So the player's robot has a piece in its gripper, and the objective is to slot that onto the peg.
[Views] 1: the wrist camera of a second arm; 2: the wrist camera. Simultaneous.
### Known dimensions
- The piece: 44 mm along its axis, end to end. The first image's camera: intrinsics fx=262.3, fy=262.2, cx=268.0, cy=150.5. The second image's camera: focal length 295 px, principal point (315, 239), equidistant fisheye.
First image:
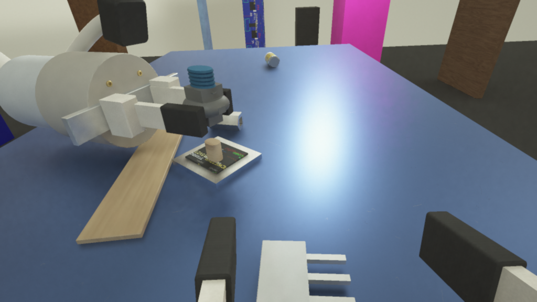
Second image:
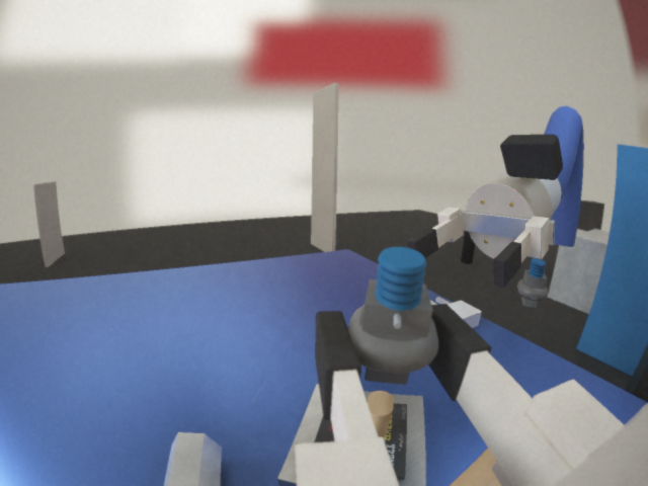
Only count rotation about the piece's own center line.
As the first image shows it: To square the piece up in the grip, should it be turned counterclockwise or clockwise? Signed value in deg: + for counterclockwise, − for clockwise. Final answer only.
19
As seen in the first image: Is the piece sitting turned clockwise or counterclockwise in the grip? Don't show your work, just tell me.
clockwise
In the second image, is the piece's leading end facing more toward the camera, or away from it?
away
